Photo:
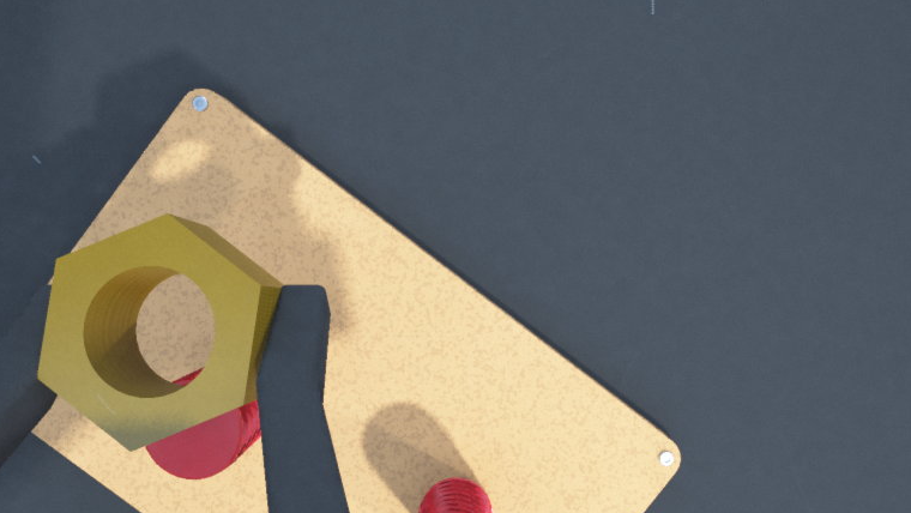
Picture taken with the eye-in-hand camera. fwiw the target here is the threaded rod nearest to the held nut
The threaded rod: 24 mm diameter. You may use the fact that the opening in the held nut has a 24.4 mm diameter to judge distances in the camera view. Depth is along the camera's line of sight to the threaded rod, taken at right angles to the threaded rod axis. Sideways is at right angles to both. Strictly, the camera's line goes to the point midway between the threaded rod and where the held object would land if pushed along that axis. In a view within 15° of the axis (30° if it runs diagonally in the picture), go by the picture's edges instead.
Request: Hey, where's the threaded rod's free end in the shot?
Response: (191, 431)

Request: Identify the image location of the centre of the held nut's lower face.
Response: (193, 328)

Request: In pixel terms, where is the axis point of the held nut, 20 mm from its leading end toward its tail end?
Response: (150, 331)

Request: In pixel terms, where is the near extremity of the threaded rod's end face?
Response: (233, 408)

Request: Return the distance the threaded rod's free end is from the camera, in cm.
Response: 17.6 cm

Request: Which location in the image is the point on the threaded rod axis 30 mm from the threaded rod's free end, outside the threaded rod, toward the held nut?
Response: (126, 477)

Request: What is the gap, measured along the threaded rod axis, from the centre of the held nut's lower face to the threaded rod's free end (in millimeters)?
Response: 8 mm

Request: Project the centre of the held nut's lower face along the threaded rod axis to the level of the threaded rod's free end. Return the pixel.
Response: (206, 323)

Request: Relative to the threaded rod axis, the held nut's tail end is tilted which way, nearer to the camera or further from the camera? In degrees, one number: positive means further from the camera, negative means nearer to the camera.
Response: -3

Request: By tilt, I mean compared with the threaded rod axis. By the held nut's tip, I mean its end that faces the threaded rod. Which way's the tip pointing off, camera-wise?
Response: Away from the camera.

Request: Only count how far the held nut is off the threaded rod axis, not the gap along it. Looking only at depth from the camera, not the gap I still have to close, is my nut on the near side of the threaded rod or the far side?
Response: It's on the near side.

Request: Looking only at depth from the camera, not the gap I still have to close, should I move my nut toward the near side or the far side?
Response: Toward the far side.

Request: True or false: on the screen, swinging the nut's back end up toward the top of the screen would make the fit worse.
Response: True

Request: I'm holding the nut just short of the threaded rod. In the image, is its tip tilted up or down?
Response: Down
